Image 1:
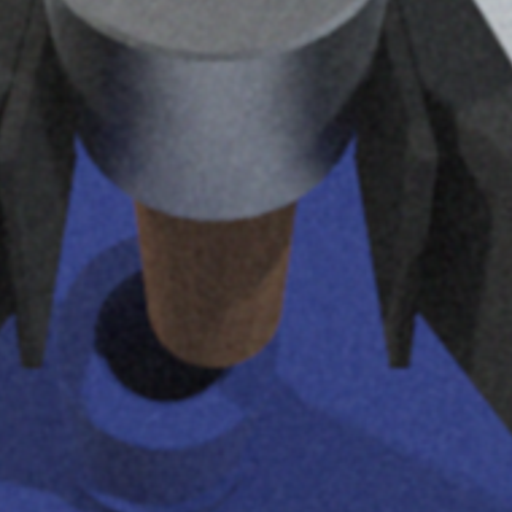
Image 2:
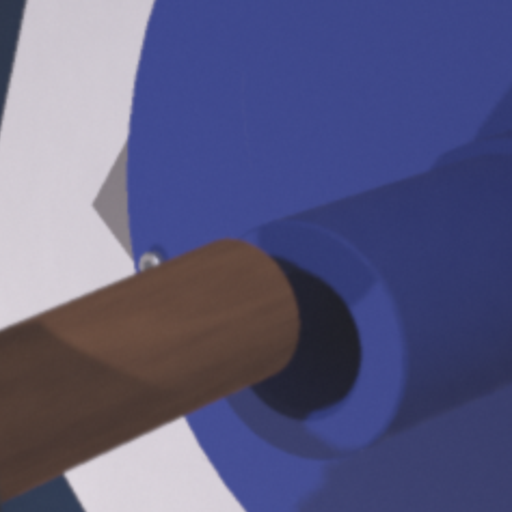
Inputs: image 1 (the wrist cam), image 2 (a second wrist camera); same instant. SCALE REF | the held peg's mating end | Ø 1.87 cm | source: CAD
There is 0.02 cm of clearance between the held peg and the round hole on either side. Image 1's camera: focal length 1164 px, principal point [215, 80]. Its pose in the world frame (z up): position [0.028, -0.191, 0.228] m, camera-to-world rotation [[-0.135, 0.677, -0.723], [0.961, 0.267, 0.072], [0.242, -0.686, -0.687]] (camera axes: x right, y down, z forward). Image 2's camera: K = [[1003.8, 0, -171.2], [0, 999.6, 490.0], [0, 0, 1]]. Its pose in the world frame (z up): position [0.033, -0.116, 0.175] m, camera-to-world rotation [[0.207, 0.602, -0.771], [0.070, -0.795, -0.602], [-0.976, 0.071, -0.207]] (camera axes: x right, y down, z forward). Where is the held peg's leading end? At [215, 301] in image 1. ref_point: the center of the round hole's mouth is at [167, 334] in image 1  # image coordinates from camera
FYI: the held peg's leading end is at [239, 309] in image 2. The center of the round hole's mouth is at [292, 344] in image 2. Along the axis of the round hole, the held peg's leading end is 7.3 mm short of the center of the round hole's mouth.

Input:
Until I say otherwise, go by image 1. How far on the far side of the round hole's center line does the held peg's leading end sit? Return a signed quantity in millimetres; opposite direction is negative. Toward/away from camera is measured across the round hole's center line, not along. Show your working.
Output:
Image 1: tip at [215, 301], round hole at [167, 334]
Image 2: tip at [239, 309], round hole at [292, 344]
Let g be the gap along the axis, d the offset away from image 1's camera, and s the offset to the right in image 1
s ≈ 5.9 mm
In image 1 it looks 5.3 mm out along the axis: 0.32 g + 0.95 d - 0.05 s = 5.3
In image 2 it looks 4.2 mm out along the axis: 0.71 g + 0.52 d - 0.48 s = 4.2
Solving: g = 7.4 mm, d = 3.4 mm
Answer: 3.4
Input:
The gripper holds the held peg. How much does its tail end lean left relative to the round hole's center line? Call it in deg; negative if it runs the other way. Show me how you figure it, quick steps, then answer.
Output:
Tip at [215, 301]
50 mm back along its center line: [215, 129]
If it were straight, that would be at [252, 131]
The difference has a component of 36.4 px left
At about 9.77 px/mm, that's 36.4 / 9.77 = 3.7 mm
Its tail end leans asin(3.7 / 50) = 4° that way, so its tip points right
Answer: 4
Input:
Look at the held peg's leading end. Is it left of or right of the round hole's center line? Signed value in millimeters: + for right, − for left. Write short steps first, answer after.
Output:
Tip at [215, 301], round hole at [167, 334]
Gap along the axis ≈ 7.3 mm
Pushed straight in, it lands at [211, 318]
Its miss has a component of 40.7 px right
Scale that way ≈ 6.95 px/mm
Offset = 40.7 / 6.95 = 5.9 mm
Answer: 5.9
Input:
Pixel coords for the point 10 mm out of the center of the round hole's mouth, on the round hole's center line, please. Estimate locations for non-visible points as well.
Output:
[170, 310]
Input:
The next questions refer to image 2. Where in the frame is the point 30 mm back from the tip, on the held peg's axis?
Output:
[47, 394]
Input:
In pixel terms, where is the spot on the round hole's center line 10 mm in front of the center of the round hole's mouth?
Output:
[234, 366]
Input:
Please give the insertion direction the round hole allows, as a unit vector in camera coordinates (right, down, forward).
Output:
[0.89, -0.33, 0.33]
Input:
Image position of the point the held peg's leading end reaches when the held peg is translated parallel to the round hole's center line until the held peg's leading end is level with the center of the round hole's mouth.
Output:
[281, 294]
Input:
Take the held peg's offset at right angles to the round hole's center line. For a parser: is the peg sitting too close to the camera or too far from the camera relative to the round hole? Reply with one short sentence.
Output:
It is too close to the camera.
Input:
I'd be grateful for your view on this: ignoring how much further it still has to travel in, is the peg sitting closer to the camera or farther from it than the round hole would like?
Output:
closer
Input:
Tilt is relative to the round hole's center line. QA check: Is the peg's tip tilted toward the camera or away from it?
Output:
The tip is tilted 2° toward the camera.
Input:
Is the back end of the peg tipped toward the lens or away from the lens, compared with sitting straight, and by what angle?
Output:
Away from the lens, 2°
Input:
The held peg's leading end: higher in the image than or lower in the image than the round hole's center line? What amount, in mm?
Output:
higher, 6.7 mm
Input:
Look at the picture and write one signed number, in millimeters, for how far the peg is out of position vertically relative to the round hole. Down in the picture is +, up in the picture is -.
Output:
-6.7 mm
